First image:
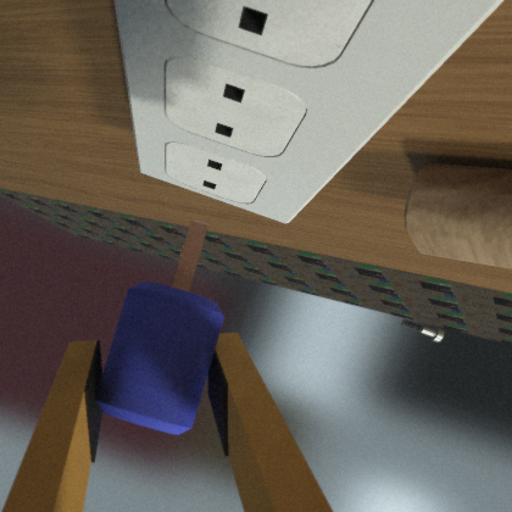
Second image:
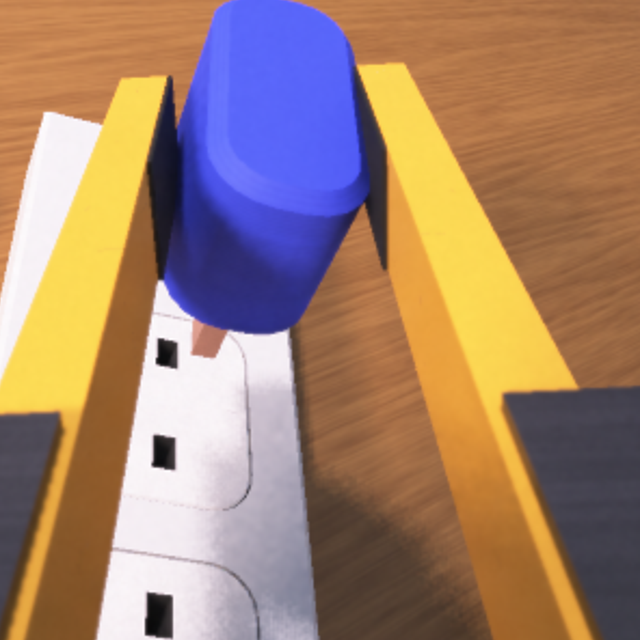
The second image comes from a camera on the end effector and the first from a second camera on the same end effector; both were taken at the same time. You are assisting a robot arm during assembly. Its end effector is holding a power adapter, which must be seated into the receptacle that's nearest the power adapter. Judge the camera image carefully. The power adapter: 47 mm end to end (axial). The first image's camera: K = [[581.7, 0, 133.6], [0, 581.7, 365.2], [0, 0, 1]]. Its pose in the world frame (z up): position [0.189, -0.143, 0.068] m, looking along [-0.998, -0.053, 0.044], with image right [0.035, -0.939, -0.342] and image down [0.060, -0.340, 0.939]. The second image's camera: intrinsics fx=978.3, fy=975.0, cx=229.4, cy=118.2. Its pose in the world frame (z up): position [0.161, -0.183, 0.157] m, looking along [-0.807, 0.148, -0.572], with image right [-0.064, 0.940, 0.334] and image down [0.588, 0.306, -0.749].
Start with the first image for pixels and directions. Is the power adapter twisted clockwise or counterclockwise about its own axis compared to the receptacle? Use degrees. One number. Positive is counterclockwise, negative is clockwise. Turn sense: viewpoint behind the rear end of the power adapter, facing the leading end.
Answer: -1

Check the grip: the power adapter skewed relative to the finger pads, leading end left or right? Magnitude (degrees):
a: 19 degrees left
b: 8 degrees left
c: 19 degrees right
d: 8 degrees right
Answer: c

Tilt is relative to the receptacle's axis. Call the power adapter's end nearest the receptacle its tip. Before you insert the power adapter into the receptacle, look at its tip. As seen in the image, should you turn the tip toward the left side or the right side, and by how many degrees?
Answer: The right side, 4 degrees

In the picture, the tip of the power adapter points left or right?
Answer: left

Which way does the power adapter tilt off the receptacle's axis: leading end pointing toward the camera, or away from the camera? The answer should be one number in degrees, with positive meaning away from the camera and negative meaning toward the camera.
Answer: 4

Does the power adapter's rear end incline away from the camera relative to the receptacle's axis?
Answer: No

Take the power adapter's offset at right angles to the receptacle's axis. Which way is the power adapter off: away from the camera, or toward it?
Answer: away

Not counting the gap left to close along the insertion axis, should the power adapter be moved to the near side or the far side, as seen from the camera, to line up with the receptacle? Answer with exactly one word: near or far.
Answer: near
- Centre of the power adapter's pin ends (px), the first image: (194, 236)
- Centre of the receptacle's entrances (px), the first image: (228, 113)
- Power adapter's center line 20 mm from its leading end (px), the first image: (171, 314)
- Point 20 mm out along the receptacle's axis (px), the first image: (199, 191)
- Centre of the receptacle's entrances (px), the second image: (165, 400)
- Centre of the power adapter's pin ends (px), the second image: (205, 288)
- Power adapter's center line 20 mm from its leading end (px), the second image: (237, 210)
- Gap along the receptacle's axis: 30.5 mm
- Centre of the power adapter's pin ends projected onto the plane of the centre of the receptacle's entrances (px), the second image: (153, 394)
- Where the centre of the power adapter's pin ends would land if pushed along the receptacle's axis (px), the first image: (237, 118)

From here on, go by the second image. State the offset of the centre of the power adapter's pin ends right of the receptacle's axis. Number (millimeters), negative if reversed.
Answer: -2.7

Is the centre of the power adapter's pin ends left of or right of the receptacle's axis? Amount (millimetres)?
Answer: Left, 2.7 mm

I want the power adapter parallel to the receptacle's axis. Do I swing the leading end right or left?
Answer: Left
